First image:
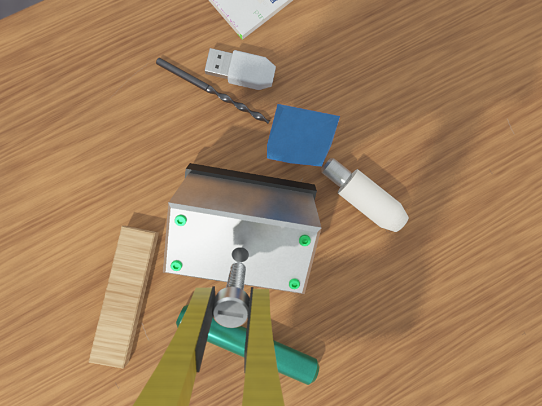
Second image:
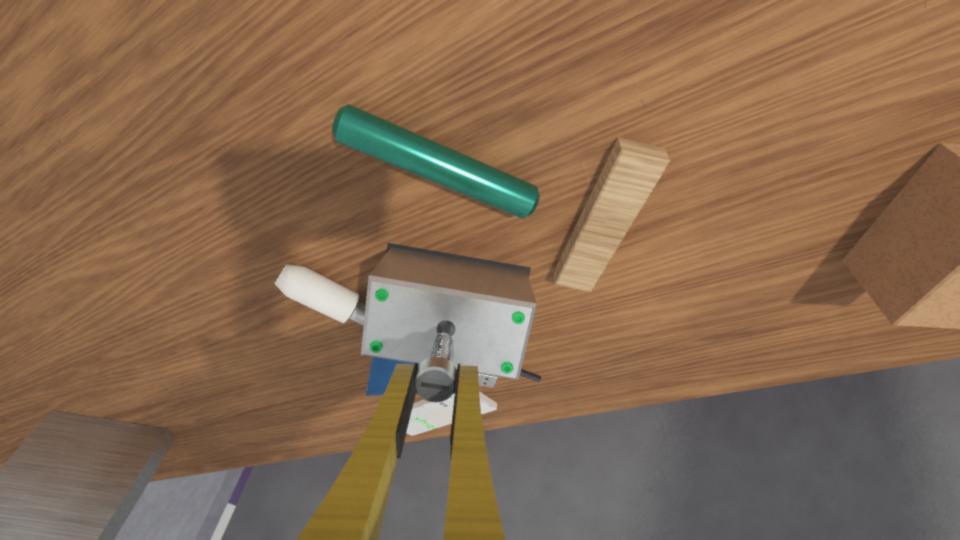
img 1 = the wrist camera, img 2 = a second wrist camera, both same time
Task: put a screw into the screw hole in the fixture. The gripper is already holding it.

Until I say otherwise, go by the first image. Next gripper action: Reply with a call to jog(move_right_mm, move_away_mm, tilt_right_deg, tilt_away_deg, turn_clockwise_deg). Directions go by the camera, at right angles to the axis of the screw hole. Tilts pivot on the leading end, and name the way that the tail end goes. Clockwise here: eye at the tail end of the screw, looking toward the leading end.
jog(-0.1, -0.4, 0, 0, 0)
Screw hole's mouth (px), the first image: (240, 254)
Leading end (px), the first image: (238, 268)
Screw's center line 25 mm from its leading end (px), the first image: (230, 312)
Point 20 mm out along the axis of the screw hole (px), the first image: (235, 285)
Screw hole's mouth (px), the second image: (445, 329)
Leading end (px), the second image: (443, 340)
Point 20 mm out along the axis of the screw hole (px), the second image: (440, 358)
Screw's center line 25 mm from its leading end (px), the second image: (435, 384)
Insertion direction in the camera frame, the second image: [0.01, -0.31, 0.95]
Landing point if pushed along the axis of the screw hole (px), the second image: (445, 328)
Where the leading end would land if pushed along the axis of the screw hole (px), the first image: (240, 255)
